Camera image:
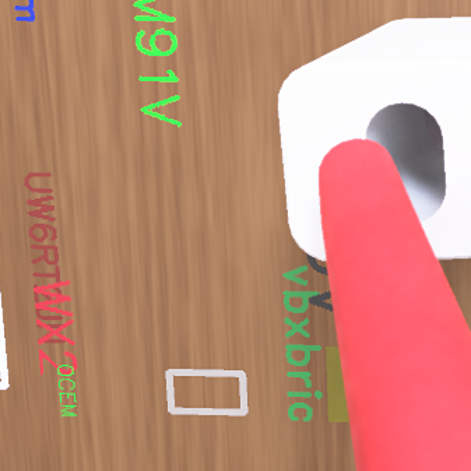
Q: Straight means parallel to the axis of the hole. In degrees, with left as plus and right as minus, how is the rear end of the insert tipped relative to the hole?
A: -20.8°
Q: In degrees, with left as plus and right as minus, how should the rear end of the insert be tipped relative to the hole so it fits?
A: +20.8°
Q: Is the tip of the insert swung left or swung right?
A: It's swung left.
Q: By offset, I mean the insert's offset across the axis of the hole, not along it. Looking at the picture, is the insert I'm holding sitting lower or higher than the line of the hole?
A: lower
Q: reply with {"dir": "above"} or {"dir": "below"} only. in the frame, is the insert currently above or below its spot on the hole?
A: {"dir": "below"}
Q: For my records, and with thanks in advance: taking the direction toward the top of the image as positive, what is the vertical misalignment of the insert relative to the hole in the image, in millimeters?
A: -4 mm
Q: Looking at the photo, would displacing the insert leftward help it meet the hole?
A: No
